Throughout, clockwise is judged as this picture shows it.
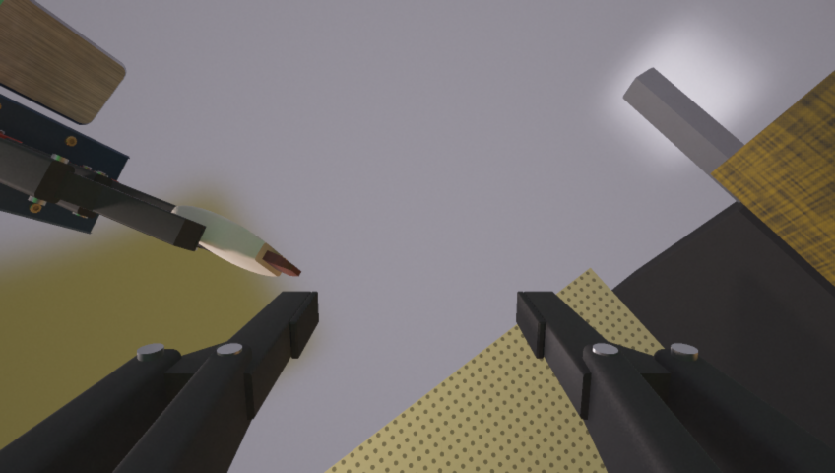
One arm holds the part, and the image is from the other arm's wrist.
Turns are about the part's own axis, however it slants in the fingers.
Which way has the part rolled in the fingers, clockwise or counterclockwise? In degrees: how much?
11° clockwise
